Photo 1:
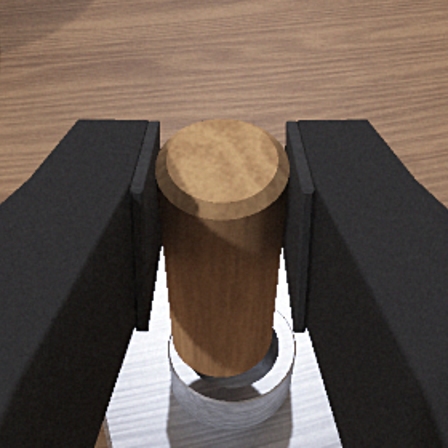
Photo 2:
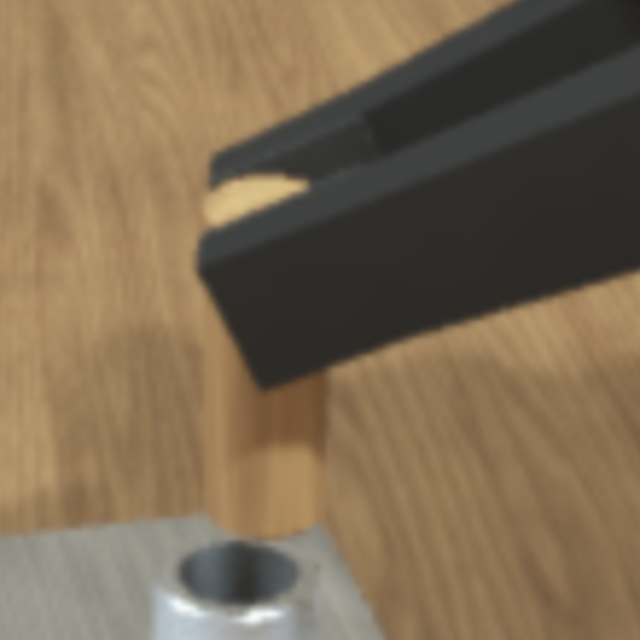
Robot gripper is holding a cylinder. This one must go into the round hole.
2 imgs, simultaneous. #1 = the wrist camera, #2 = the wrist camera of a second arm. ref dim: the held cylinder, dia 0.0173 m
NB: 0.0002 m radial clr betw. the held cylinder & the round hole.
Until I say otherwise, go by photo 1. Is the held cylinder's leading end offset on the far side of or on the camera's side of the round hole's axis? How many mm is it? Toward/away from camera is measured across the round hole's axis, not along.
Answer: camera's side, 4 mm

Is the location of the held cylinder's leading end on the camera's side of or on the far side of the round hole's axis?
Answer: camera's side
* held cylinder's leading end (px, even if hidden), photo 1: [221, 337]
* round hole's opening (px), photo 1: [232, 346]
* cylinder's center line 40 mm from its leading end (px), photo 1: [222, 198]
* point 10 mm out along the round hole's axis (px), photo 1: [232, 321]
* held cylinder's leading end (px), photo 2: [264, 515]
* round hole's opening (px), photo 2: [238, 572]
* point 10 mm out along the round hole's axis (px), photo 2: [238, 512]
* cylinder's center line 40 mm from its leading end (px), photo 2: [267, 254]
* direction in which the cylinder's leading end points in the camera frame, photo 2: [-0.03, 0.87, 0.50]
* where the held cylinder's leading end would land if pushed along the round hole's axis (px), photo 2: [263, 580]
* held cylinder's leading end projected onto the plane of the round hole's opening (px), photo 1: [221, 363]
